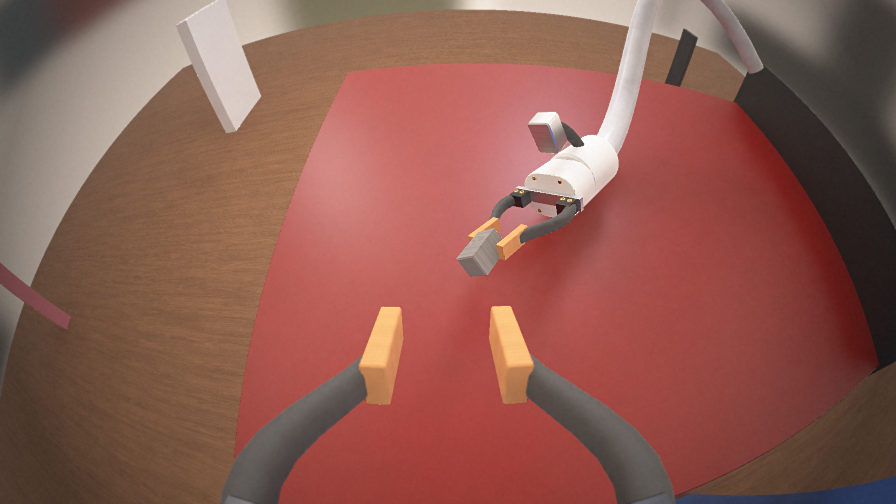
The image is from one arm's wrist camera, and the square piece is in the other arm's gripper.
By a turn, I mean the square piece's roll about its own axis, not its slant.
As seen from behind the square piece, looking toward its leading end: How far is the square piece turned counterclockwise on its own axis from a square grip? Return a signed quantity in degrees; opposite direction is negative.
-19
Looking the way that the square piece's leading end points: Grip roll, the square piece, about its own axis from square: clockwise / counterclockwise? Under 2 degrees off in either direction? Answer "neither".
clockwise
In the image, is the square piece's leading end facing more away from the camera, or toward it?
toward
